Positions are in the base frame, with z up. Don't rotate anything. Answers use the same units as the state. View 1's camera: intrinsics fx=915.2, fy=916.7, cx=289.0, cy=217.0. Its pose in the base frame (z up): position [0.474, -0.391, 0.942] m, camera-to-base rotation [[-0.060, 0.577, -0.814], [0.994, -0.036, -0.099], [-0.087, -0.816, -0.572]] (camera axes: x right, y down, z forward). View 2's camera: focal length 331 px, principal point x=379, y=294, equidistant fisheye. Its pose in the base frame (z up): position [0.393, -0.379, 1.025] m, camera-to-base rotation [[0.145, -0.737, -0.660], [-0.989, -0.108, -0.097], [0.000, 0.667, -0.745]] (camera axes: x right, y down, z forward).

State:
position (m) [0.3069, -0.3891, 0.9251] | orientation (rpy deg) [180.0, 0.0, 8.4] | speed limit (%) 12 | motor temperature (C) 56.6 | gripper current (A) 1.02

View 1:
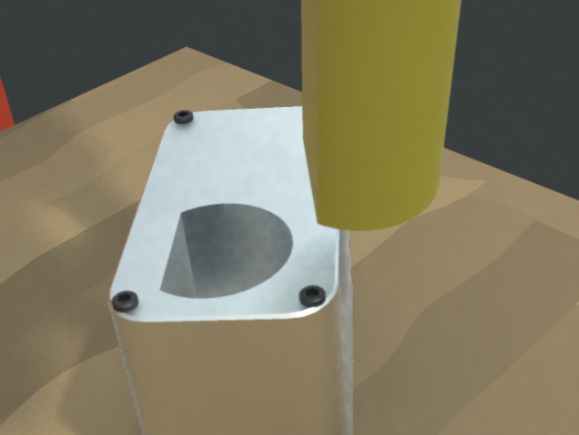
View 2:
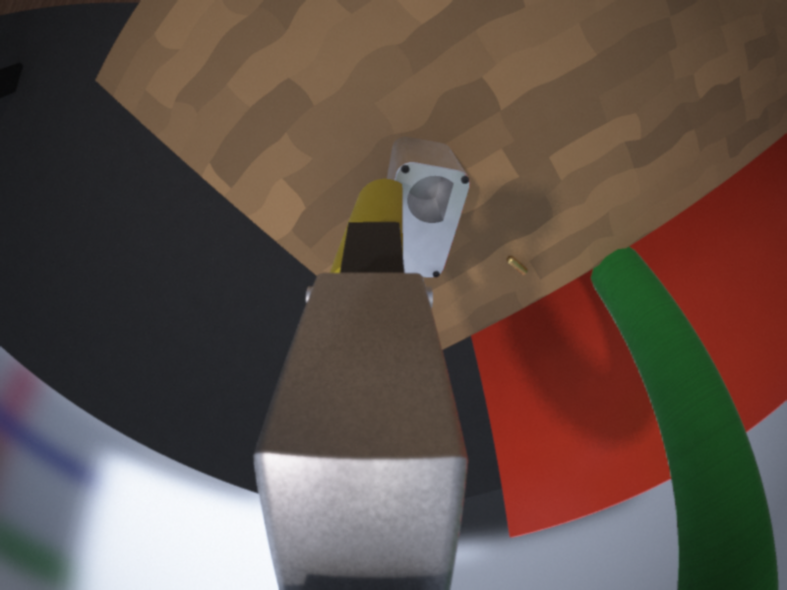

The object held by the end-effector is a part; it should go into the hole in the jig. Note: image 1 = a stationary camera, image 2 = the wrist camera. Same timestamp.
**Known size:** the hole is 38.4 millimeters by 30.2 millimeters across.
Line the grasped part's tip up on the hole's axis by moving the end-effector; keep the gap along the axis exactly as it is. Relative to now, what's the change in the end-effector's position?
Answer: [0.0013, -0.0353, 0.0000]
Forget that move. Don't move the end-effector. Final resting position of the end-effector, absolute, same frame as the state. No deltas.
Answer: [0.3069, -0.3891, 0.9251]
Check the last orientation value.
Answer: [180.0, 0.0, 8.4]
